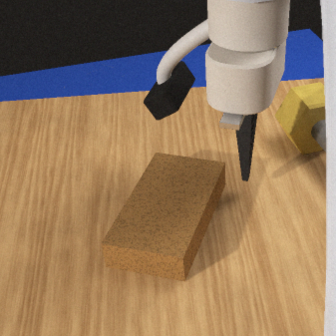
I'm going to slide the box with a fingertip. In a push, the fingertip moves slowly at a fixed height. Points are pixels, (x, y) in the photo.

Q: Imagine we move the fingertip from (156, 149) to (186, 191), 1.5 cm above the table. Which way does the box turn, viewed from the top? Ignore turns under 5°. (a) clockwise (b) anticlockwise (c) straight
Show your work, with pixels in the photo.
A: In the photo, it goes mostly down.
The center of mass is at (169, 211).
The push's line passes right of the center of mass.
Pushing down, right of the center of mass, turns it clockwise.
Answer: a
